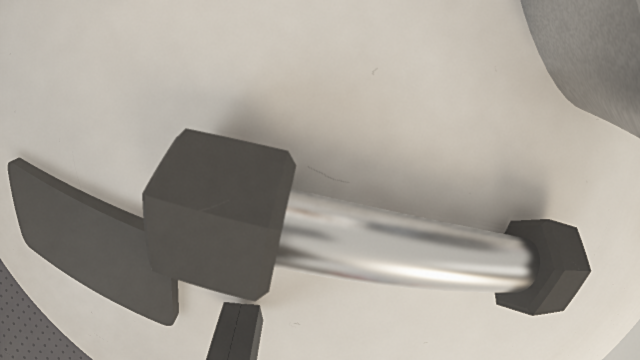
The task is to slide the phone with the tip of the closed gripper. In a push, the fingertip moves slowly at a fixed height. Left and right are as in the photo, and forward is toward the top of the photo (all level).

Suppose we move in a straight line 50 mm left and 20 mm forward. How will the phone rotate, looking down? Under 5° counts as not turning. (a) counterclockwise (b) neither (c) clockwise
b
